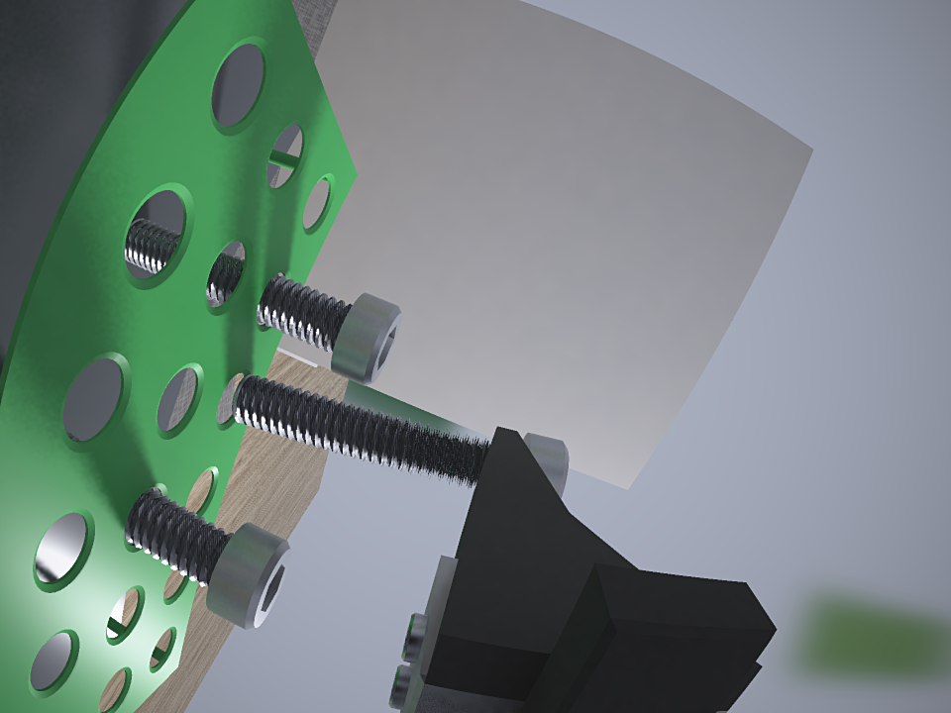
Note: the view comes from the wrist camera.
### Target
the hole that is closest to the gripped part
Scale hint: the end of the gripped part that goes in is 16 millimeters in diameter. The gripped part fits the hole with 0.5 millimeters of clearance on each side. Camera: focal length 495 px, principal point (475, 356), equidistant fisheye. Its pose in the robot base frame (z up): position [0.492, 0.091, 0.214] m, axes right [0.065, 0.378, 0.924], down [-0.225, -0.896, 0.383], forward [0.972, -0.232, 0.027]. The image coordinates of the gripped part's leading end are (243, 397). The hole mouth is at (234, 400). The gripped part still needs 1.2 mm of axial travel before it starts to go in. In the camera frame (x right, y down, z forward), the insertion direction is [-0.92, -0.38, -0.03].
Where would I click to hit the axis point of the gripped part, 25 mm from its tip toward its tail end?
(317, 420)
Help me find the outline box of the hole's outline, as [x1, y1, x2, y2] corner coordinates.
[218, 374, 248, 425]
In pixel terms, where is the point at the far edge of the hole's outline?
(243, 404)
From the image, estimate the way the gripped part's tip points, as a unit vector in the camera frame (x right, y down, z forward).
[-0.97, -0.25, -0.01]
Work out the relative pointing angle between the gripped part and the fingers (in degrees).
90.0
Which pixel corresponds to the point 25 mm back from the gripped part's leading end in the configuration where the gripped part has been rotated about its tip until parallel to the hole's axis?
(314, 431)
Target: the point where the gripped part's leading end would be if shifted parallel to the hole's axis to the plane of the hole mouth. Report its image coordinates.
(240, 395)
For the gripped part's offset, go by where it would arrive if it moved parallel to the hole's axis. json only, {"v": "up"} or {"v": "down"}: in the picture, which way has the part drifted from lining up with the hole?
{"v": "up"}
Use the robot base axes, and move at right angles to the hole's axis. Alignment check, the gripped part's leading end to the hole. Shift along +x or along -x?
-x
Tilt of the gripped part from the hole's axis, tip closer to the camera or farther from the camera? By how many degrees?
2.9 degrees farther
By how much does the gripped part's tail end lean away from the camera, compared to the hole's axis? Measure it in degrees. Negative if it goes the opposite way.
-2.9
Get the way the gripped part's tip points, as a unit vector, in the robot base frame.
[-0.02, -0.14, -0.99]
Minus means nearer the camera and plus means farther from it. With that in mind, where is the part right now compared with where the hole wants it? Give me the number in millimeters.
+3 mm
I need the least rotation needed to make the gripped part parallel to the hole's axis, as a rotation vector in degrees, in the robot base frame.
[8, -1, 0]
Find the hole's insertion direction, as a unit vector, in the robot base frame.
[0.00, 0.00, -1.00]
